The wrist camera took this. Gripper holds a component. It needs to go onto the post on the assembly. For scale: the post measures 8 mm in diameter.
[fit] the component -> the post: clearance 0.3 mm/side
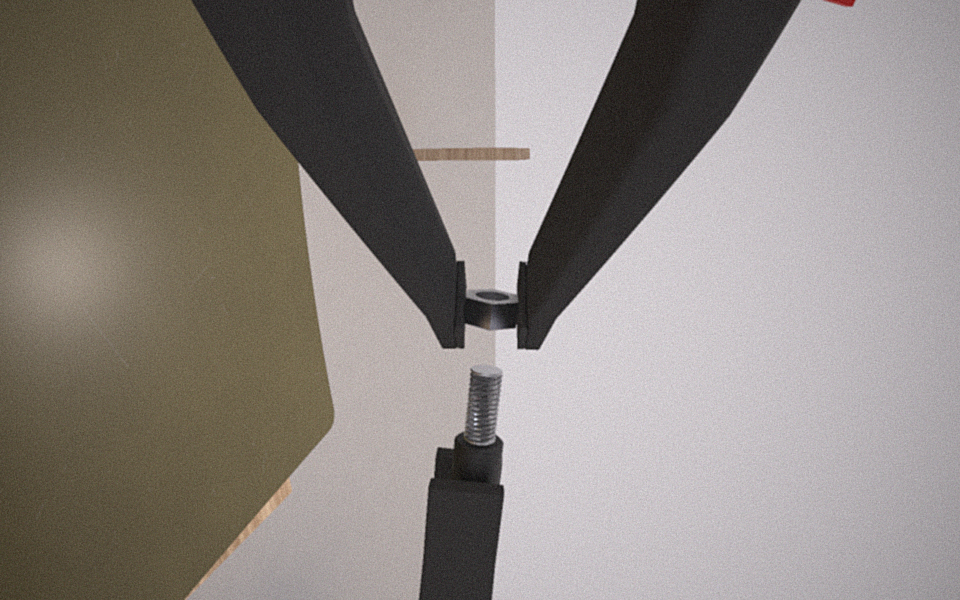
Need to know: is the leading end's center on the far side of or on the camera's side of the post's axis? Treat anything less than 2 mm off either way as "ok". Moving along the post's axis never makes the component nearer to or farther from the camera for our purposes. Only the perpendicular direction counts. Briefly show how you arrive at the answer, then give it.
Leading end at (489,321), post at (486,369)
Gap along the axis ≈ 8.9 mm
Pushed straight on, it lands at (486,355)
Its miss has a component of 13.6 px away from the camera
Scale that way ≈ 1.21 px/mm
Offset = 13.6 / 1.21 = 11.2 mm
Answer: far side
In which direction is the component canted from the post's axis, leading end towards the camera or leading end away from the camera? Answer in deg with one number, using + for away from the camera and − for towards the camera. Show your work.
Leading end at (489,321)
10 mm back along its center line: (493,283)
If it were straight, that would be at (493,282)
The difference has a component of 0.5 px towards the camera
At about 0.61 px/mm, that's 0.5 / 0.61 = 0.8 mm
Its rear end leans asin(0.8 / 10) = 5° that way, so its leading end points away from the camera
Answer: +5
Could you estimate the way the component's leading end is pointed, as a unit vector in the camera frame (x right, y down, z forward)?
[-0.10, 0.96, 0.26]
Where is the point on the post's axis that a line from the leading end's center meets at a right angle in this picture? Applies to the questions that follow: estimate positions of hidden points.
(490,332)
